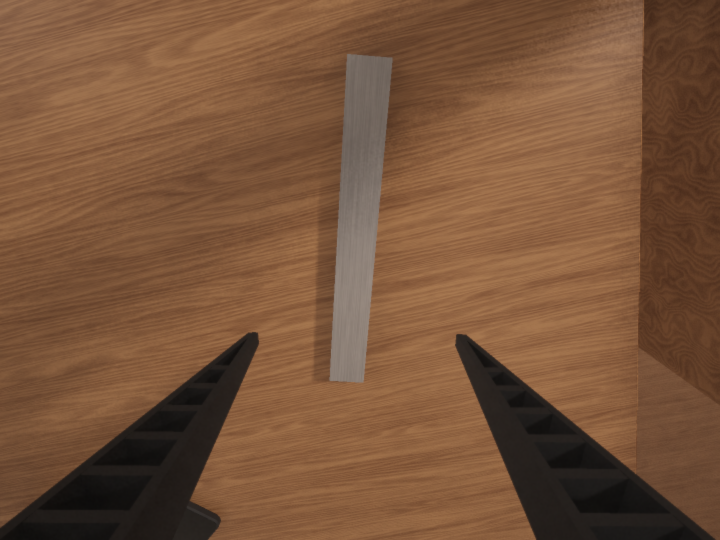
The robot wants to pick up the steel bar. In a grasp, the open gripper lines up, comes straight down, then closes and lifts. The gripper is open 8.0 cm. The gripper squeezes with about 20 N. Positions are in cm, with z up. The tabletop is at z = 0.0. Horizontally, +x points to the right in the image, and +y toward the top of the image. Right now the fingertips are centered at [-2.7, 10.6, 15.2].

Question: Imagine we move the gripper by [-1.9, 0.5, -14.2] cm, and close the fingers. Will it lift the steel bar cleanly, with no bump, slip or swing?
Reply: Yes
